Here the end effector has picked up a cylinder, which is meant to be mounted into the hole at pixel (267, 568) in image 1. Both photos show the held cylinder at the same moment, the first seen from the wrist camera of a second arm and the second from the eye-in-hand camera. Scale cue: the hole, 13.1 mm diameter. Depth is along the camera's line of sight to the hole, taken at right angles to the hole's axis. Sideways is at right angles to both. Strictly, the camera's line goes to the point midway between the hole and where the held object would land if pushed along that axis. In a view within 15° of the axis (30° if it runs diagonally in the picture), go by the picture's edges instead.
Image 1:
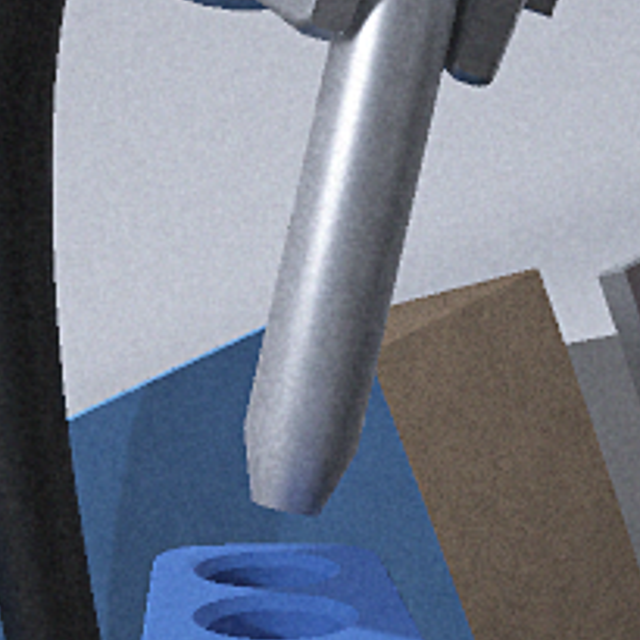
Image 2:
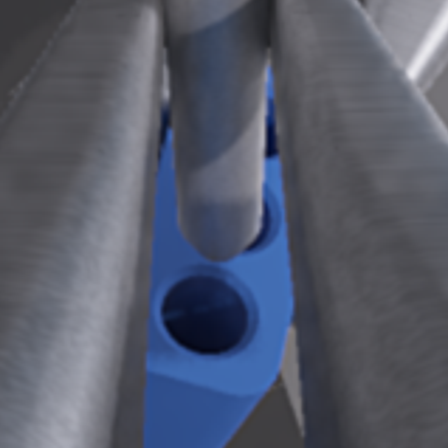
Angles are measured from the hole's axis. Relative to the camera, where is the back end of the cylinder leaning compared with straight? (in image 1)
Away from the camera
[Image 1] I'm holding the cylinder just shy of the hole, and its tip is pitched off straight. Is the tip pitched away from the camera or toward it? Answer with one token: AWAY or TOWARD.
TOWARD
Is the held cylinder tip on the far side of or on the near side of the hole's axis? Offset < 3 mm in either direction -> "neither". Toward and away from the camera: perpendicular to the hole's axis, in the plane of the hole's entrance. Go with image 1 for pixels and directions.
Near side
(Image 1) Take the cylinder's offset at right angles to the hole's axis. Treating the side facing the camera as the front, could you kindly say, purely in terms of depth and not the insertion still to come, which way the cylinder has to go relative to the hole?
Toward the back
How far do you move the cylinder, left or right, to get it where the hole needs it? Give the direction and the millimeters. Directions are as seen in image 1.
1.9 mm left
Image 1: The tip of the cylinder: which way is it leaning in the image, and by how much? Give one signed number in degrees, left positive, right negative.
12.7°
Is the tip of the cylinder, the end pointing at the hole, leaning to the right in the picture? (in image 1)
No
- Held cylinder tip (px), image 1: (285, 506)
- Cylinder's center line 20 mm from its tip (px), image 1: (329, 310)
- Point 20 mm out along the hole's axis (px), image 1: (266, 380)
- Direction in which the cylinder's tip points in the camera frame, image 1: [-0.22, 0.96, 0.17]
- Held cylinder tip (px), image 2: (219, 241)
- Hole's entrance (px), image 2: (206, 311)
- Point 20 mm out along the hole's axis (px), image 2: (238, 252)
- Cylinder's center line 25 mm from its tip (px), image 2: (218, 151)
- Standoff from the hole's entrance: 8.2 mm
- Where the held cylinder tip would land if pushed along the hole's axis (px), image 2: (207, 265)
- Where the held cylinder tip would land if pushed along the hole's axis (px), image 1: (285, 586)
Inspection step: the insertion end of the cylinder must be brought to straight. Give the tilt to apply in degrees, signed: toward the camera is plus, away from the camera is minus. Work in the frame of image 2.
5.3°
